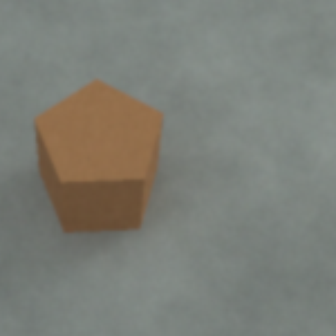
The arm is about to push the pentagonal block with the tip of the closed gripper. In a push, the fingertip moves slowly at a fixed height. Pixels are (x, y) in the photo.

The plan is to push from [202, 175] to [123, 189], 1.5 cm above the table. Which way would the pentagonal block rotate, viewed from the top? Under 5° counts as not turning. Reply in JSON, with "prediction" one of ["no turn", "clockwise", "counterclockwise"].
{"prediction": "clockwise"}

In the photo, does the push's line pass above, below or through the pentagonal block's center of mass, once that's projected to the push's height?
Below it

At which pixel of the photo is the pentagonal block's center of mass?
[99, 161]

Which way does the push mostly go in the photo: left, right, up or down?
left
